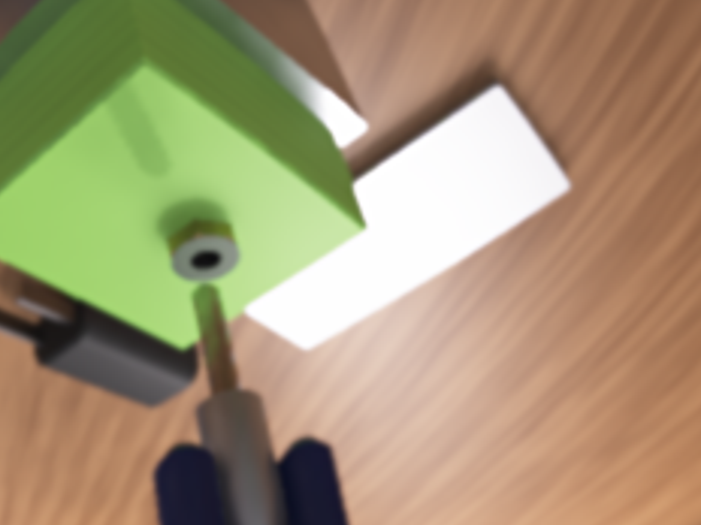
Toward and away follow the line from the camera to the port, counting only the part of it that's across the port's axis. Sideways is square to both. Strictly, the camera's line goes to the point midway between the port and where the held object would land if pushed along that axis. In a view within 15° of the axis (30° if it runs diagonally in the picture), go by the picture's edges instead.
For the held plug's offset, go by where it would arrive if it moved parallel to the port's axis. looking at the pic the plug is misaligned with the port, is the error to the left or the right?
to the left

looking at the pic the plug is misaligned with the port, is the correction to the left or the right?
to the right

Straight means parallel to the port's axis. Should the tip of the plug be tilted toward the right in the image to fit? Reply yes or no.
yes

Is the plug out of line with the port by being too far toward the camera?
Yes

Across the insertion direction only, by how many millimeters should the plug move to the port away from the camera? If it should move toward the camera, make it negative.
+1.8 mm
